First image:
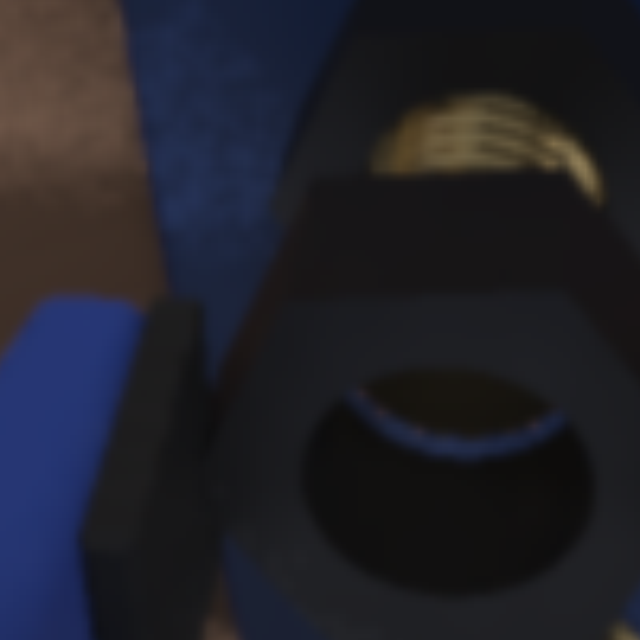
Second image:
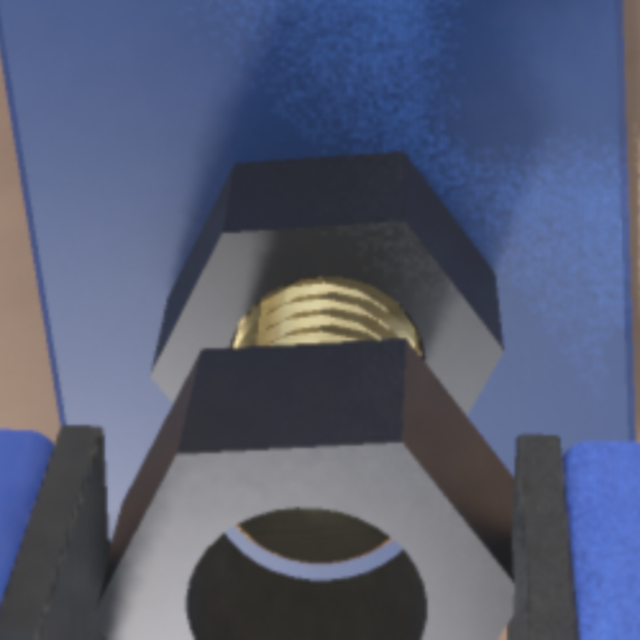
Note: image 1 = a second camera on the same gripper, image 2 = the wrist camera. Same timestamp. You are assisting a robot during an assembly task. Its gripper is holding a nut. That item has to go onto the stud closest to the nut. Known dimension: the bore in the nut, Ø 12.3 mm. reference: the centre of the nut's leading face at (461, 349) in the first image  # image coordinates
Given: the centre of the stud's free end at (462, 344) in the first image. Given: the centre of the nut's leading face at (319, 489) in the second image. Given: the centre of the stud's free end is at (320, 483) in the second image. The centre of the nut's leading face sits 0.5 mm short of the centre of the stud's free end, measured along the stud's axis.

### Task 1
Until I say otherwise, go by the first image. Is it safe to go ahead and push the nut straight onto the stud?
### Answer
Yes. It's lined up and straight, so slide it straight on.
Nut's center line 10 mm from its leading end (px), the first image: (448, 483)
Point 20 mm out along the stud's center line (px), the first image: (417, 633)
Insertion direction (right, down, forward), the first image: [0.02, -0.36, 0.93]
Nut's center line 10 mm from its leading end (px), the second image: (307, 605)
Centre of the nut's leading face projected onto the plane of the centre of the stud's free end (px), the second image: (319, 484)
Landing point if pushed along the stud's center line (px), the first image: (462, 343)
